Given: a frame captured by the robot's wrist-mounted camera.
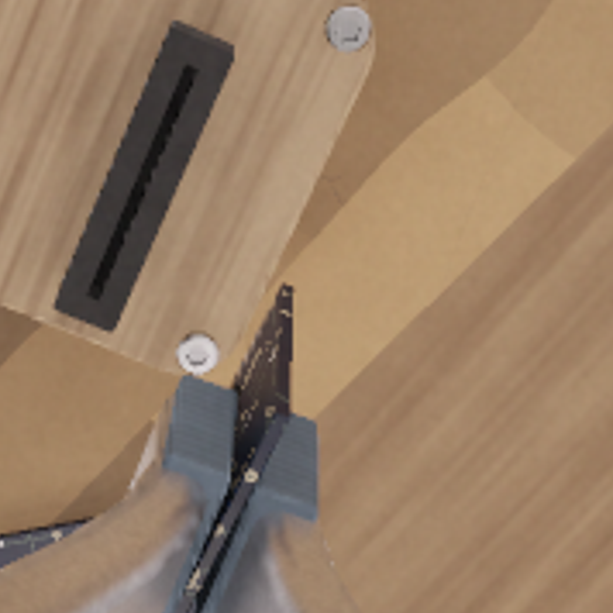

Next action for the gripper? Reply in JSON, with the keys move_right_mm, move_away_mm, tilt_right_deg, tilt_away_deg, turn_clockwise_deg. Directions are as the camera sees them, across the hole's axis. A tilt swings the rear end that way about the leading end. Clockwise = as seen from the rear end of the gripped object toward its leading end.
{"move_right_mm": -14.4, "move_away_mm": -19.8, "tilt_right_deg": 2, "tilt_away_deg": 0, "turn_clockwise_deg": -1}
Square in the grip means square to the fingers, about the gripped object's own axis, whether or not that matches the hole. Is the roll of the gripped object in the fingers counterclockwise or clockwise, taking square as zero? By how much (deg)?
clockwise, 4°
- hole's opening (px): (140, 186)
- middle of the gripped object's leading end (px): (226, 405)
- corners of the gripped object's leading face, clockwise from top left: (282, 281), (293, 286), (174, 521), (163, 517)
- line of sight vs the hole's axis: 15°
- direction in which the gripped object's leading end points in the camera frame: [0.08, -0.37, 0.93]
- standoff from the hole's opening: 3.0 cm
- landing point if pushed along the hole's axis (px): (227, 326)
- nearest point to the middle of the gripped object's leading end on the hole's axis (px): (127, 248)
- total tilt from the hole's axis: 2°
